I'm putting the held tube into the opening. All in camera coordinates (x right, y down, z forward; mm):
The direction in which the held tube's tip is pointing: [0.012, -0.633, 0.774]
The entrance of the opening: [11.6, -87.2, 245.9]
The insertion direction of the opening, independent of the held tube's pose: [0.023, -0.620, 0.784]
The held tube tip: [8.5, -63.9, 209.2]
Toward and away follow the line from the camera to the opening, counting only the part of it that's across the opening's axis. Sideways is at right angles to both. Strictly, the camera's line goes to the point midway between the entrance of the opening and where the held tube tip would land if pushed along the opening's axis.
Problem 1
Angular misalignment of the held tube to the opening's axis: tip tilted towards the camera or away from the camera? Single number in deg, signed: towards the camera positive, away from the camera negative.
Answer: 1

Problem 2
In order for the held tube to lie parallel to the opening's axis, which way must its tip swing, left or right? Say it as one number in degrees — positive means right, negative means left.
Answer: 1

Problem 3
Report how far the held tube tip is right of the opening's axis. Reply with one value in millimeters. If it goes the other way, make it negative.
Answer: -1.8

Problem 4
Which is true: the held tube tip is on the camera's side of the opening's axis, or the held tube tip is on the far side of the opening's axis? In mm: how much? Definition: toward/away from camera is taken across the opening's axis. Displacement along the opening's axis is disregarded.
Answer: camera's side, 4.6 mm
